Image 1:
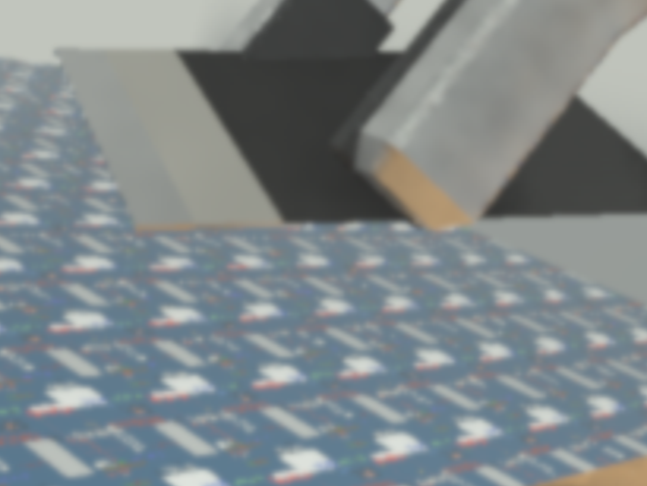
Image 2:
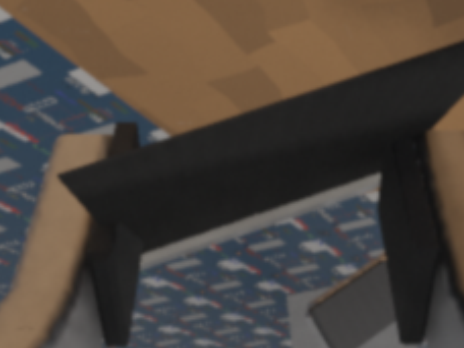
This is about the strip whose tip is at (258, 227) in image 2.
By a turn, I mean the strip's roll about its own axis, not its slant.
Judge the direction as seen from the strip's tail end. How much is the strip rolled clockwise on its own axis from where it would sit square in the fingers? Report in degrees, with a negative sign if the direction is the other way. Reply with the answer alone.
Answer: -19
